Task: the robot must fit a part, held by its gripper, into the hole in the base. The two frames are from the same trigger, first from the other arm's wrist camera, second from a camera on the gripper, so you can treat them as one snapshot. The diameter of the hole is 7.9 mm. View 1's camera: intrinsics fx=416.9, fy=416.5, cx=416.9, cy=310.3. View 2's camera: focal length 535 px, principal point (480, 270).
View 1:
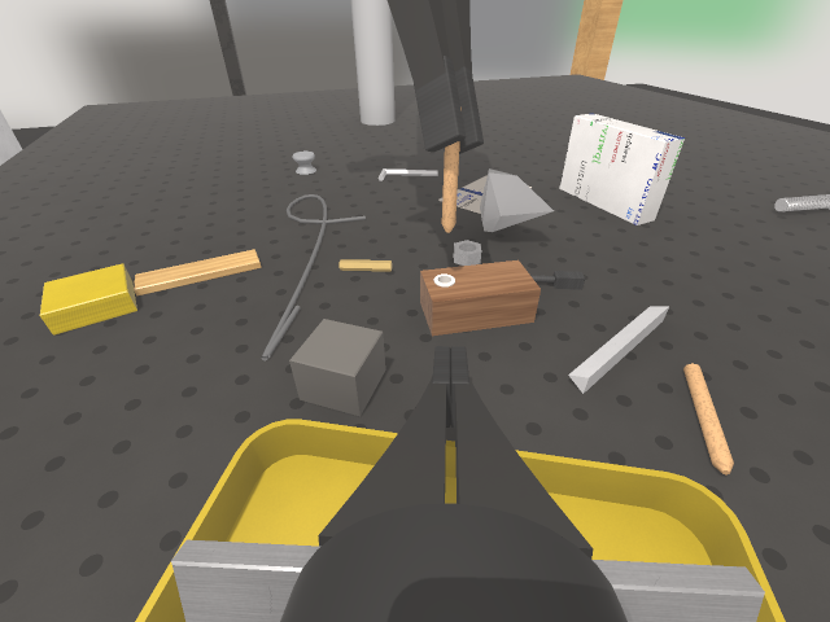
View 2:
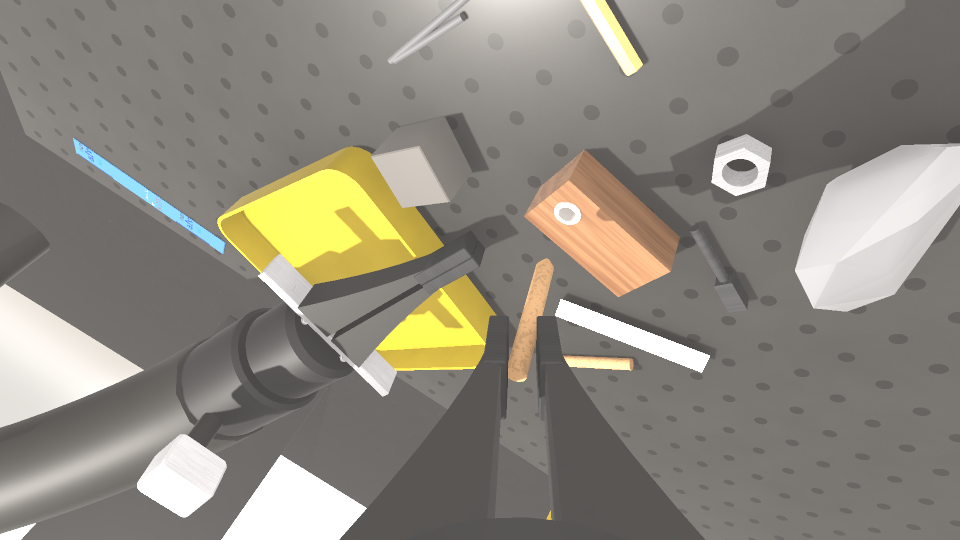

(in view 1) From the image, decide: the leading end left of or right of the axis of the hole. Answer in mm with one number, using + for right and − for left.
1

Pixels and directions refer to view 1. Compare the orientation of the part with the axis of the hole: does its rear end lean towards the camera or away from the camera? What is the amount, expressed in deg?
Away, 11 deg

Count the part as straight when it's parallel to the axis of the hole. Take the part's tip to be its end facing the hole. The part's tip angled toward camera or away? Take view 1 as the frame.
toward

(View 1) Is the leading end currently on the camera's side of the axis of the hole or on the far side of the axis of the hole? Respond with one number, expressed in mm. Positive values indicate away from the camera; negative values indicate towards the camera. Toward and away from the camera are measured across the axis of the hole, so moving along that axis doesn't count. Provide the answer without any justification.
0
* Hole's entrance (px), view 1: (444, 279)
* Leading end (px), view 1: (448, 231)
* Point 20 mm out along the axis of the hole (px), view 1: (446, 248)
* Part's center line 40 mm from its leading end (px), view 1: (451, 151)
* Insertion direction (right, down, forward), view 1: [0.00, 0.80, 0.60]
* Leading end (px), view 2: (546, 261)
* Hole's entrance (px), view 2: (567, 214)
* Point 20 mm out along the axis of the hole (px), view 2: (552, 244)
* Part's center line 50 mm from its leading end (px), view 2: (522, 352)
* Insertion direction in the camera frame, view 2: [0.40, -0.69, 0.61]
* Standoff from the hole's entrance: 30 mm
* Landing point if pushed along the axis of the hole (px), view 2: (568, 215)
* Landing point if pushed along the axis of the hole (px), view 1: (446, 279)

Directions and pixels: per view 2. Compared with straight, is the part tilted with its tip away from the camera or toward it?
It's tilted with its tip away from the camera.

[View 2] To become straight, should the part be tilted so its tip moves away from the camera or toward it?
It should be tilted so its tip moves toward the camera.
